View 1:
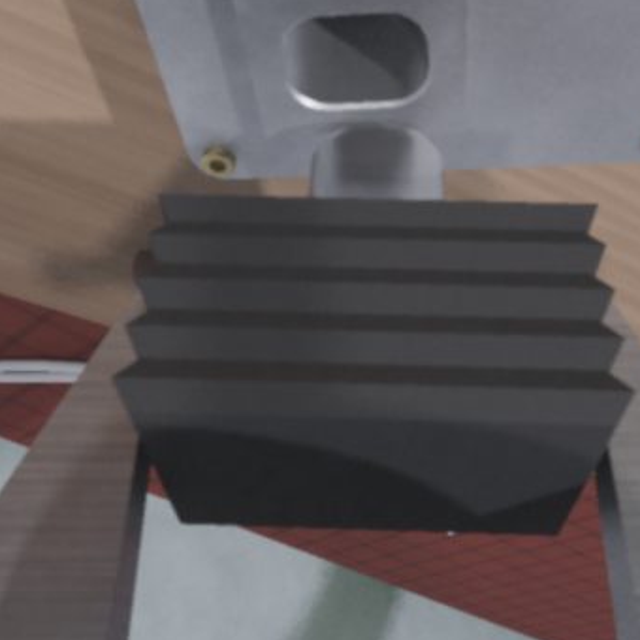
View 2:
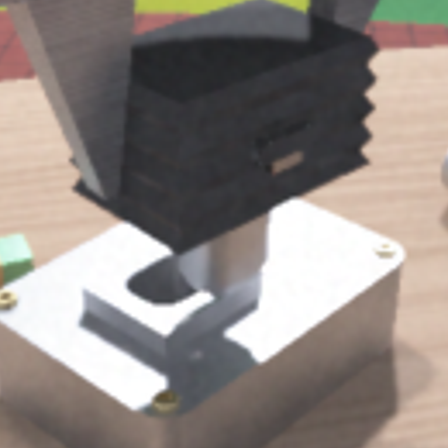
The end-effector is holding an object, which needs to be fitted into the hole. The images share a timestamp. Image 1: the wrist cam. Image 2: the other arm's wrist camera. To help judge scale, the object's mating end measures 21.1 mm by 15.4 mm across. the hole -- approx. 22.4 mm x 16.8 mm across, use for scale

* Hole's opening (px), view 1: (356, 63)
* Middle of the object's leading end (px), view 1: (377, 156)
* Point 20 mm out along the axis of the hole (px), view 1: (352, 153)
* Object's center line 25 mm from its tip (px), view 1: (374, 276)
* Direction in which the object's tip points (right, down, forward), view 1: [0.03, -0.79, 0.61]
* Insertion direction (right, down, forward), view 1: [0.03, -0.79, 0.61]
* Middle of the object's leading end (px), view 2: (223, 275)
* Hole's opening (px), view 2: (173, 278)
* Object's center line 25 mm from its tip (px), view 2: (224, 179)
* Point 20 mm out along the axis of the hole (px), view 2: (171, 205)
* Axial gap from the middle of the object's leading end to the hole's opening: 6.1 mm
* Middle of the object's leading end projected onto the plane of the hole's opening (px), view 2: (223, 296)
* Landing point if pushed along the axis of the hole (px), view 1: (378, 131)

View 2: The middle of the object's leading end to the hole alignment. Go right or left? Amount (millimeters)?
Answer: 11.8 mm left

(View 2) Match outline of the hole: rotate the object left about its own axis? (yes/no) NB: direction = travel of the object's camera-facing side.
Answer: No

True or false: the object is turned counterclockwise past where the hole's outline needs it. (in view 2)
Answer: False

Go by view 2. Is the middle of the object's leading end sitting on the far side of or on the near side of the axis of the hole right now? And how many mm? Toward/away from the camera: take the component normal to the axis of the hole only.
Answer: 8.0 mm to the near side

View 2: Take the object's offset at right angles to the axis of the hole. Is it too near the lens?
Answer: Yes
